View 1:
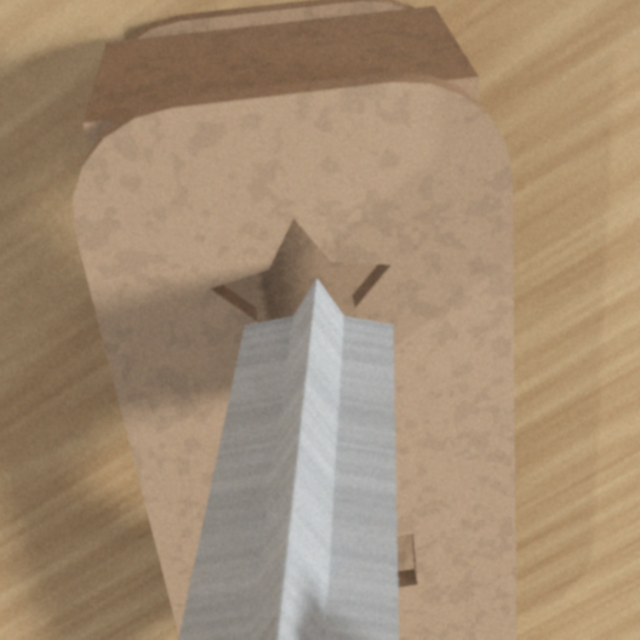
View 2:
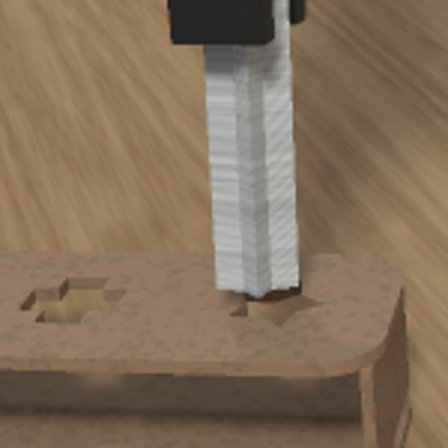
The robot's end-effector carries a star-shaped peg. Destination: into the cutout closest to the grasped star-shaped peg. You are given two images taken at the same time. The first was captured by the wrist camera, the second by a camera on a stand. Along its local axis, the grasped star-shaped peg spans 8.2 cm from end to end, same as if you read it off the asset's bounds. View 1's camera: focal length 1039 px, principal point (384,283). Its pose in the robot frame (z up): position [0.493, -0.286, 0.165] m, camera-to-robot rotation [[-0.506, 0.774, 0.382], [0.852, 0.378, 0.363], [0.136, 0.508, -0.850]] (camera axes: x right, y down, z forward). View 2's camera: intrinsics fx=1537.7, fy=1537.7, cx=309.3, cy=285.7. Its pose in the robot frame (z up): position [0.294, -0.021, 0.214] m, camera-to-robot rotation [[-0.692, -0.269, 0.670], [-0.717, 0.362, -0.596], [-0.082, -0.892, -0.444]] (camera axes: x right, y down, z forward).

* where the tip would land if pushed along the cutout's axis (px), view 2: (260,305)
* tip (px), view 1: (319,345)
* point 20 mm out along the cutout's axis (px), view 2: (267,230)
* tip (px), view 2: (257,283)
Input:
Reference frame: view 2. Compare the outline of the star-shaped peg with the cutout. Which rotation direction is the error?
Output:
Clockwise
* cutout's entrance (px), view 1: (304,301)
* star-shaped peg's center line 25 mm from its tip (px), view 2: (253,186)
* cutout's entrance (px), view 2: (275,303)
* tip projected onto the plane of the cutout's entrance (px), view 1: (316,321)
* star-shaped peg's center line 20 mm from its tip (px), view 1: (311,437)
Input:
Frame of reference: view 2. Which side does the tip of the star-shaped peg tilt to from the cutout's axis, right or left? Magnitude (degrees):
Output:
left, 3.3°
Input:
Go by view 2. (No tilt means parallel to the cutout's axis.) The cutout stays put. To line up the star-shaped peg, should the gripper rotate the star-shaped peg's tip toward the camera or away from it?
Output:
Rotate the tip 7.0° away from the camera.
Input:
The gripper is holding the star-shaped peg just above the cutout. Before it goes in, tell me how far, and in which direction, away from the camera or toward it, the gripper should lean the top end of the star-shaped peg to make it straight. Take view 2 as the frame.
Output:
7.0 degrees, toward the camera
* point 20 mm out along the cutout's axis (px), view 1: (315,386)
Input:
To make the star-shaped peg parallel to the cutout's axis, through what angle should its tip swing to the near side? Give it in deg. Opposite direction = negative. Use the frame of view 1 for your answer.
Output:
1.4
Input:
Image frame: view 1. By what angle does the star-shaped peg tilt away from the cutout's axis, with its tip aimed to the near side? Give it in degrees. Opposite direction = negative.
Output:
-1.4
